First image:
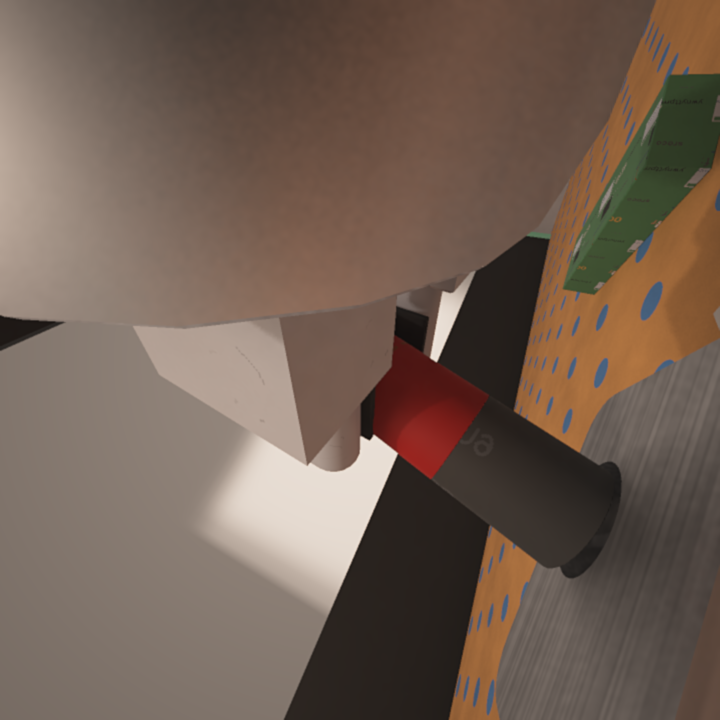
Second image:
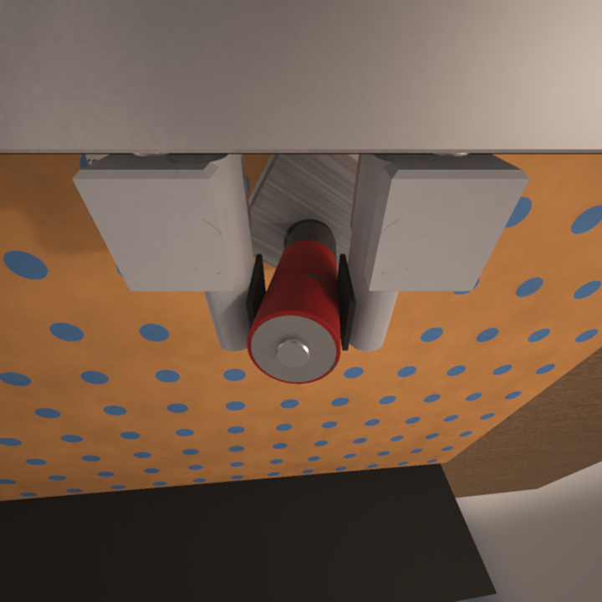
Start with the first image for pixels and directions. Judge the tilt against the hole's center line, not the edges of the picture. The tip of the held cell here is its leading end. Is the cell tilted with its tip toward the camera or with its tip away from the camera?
It's tilted 3° with its tip away from the camera.
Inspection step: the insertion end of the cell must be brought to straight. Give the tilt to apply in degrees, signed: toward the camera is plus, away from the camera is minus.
3°
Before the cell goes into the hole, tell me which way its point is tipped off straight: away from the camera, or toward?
Away
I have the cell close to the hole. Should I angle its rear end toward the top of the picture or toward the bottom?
Bottom
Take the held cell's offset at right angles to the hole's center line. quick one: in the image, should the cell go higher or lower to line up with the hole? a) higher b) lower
a
